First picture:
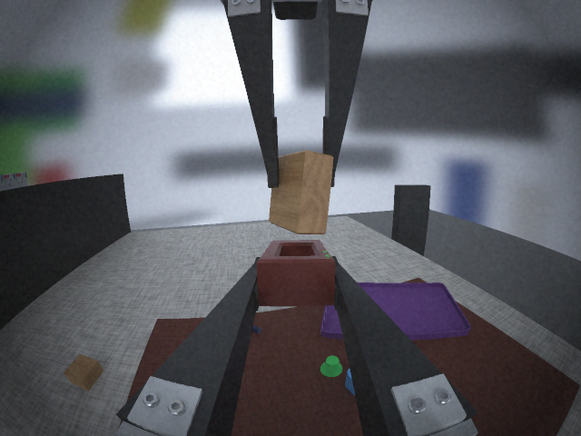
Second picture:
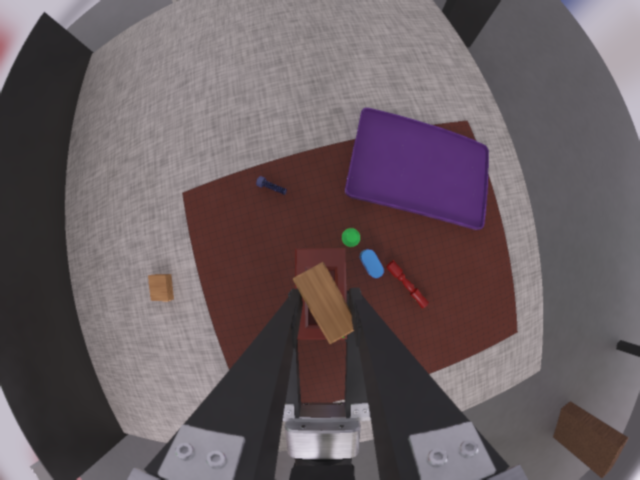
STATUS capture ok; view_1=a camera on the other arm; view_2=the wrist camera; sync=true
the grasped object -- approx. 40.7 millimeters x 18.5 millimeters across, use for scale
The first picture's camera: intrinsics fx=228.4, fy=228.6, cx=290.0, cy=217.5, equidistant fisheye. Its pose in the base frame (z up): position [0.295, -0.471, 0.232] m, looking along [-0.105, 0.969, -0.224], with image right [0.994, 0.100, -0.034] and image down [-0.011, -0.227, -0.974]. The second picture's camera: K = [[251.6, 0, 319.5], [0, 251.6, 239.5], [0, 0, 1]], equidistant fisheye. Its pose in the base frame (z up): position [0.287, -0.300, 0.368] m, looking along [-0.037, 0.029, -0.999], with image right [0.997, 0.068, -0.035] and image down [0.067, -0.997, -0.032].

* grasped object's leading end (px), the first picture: (294, 228)
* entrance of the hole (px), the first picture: (296, 248)
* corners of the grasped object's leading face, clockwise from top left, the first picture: (270, 222), (291, 223), (323, 234), (298, 234)
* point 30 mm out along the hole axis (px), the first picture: (296, 200)
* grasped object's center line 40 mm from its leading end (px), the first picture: (300, 163)
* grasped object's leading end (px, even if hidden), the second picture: (319, 297)
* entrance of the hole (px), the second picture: (321, 297)
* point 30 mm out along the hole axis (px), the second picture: (320, 298)
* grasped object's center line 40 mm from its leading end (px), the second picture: (325, 303)
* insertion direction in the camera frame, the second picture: [0.02, 0.21, 0.98]
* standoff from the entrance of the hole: 12.7 mm
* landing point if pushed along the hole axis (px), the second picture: (319, 297)
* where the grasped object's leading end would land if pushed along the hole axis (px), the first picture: (294, 248)
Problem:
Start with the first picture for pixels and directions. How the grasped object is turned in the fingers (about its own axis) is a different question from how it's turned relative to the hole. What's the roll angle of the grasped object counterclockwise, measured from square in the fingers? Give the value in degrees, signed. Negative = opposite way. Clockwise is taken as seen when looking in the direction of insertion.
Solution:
+28
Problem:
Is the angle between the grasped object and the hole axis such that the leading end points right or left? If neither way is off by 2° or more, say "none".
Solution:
left
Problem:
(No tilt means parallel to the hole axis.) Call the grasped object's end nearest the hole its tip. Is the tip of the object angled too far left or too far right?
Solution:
Too far left
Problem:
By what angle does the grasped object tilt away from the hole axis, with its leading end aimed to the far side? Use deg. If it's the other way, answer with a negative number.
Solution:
+4
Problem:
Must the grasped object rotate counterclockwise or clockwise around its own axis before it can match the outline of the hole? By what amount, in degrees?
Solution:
clockwise, 29°
